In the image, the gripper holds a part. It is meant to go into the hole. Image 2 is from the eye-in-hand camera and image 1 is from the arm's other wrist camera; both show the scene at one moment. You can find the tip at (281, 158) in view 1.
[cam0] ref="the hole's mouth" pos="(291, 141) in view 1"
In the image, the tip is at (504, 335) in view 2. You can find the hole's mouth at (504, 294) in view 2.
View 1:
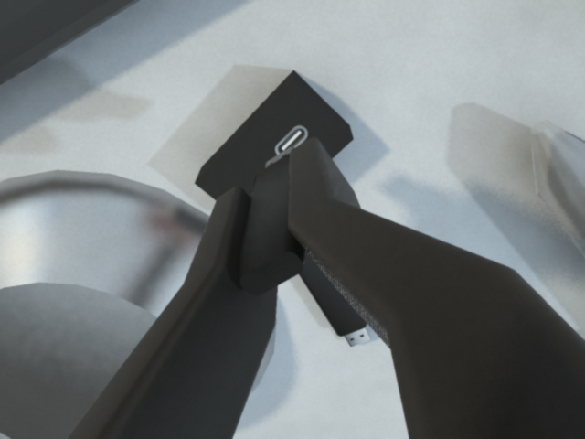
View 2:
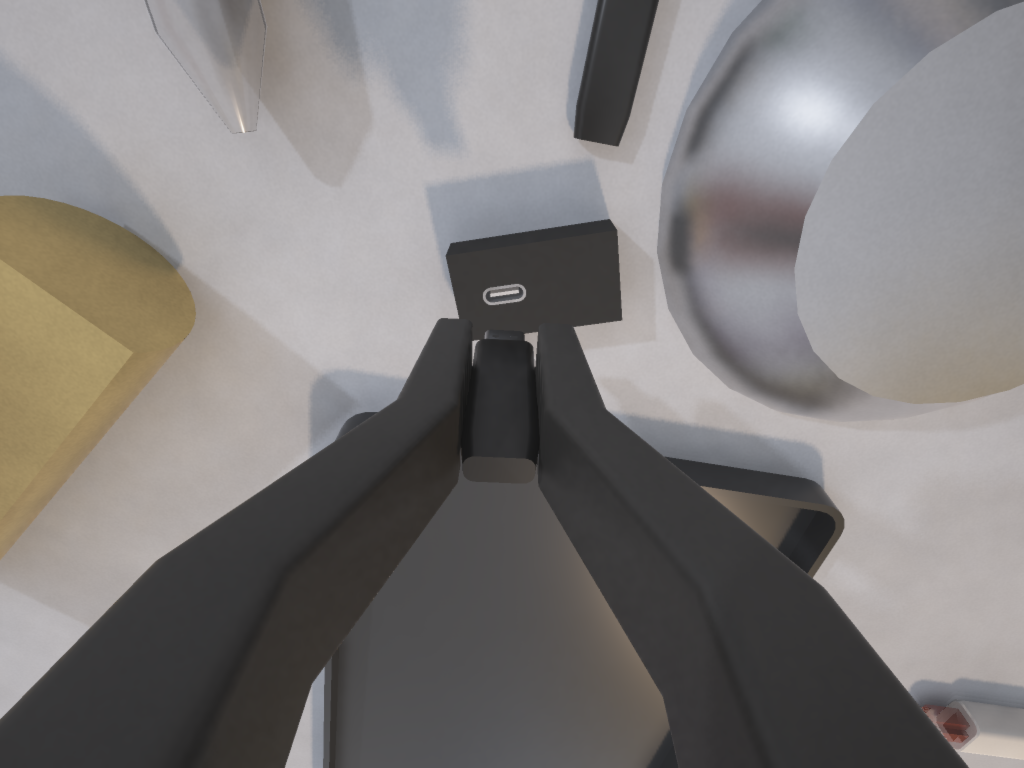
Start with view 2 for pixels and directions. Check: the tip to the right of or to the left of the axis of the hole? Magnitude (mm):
0.6 mm right
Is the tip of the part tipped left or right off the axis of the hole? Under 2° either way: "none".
none
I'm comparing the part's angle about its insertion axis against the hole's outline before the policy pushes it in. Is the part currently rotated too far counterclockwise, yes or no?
No.
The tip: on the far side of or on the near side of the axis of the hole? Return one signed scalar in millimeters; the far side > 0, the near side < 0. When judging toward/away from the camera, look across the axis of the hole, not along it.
+2.9
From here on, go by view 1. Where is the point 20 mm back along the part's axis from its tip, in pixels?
(277, 199)
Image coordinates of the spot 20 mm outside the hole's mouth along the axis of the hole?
(290, 174)
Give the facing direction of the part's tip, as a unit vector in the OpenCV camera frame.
[0.01, -0.49, 0.87]
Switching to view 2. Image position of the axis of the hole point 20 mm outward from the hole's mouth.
(502, 329)
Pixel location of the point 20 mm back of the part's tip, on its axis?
(502, 383)
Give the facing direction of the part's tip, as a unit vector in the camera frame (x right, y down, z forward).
[0.01, -0.50, 0.87]
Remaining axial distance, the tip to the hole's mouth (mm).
16.2 mm
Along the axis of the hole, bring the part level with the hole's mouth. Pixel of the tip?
(506, 306)
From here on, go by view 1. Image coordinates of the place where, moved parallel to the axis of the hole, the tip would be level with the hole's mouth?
(283, 133)
